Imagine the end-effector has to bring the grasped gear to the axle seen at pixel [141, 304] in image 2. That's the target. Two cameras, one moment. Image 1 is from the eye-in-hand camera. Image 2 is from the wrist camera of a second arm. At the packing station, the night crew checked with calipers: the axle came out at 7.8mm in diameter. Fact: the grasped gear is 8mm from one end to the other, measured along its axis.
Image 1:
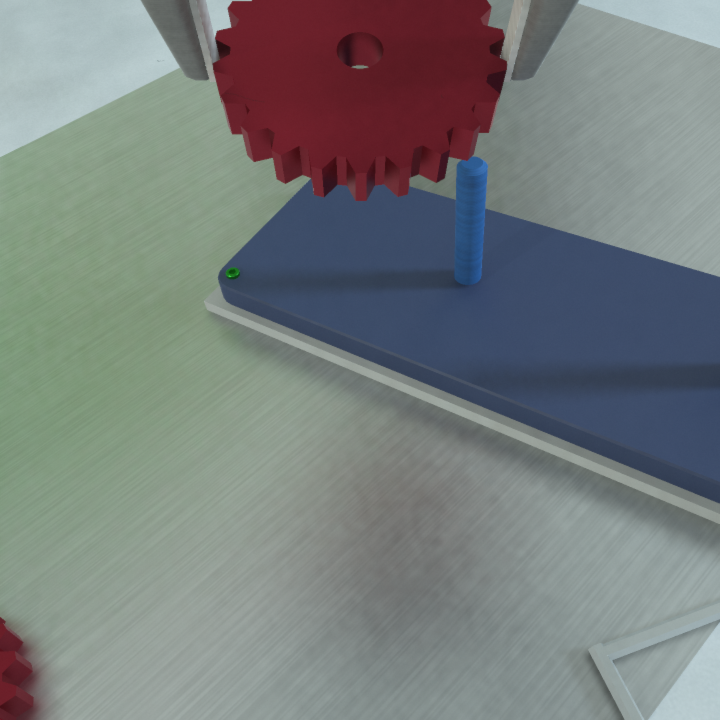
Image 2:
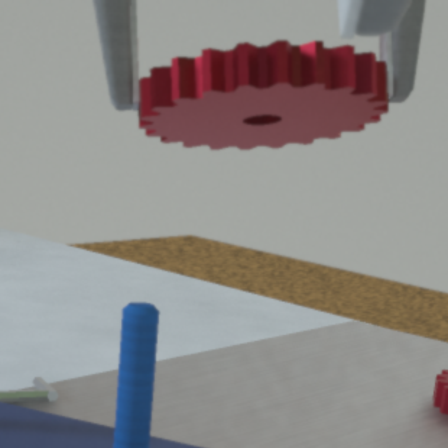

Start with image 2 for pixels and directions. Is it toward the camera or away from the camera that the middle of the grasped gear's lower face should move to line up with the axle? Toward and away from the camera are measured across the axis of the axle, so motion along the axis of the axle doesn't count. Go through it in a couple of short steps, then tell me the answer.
Image 2: bottom at (262, 120), axle at (141, 304)
Image 1: bottom at (360, 82), axle at (472, 162)
Let g be the gap along the axis, d the offset away from image 2's camera, and s the offset to the right in image 2
s ≈ 22.1 mm
In image 2 it looks 40.7 mm out along the axis: 0.98 g + 0.2 d - 0.01 s = 40.7
In image 1 it looks 14.7 mm out along the axis: 0.82 g - 0.57 d - 0.01 s = 14.7
Solving: g = 36.4 mm, d = 26.2 mm
So: Toward
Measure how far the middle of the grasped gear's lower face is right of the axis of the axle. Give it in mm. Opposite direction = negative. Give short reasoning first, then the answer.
Bottom at (262, 120), axle at (141, 304)
Gap along the axis ≈ 36.4 mm
Pushed straight on, it lands at (245, 288)
Its miss has a component of 102.2 px right
Scale that way ≈ 4.62 px/mm
Offset = 102.2 / 4.62 = 22.1 mm
So: 22.1
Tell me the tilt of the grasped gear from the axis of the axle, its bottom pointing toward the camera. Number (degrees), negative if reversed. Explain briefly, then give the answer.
If it were straight, the grasped gear would be seen about 87° from end-on
It's seen about 104° from end-on
Its rear end leans 104 - 87 = 17° away from the camera, so its bottom points toward the camera
So: 17
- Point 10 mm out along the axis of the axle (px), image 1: (473, 126)
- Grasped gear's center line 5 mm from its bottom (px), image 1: (360, 63)
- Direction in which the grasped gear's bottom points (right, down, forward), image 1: [0.00, 0.36, 0.93]
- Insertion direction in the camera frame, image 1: [0.08, 0.64, 0.76]
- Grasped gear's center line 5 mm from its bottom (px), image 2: (261, 96)
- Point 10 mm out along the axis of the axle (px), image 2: (144, 256)
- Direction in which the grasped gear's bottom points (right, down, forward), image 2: [0.03, 1.00, 0.05]
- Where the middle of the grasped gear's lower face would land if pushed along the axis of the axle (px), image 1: (373, 230)
